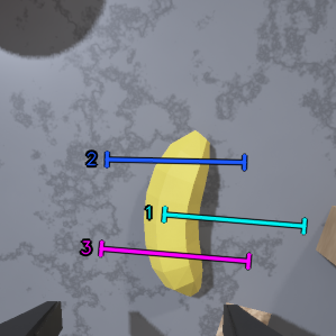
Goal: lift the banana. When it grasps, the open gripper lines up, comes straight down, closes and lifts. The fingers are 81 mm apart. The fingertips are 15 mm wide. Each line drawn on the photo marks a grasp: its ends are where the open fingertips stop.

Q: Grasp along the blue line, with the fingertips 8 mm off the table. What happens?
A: It's held firmly, and lifts cleanly.
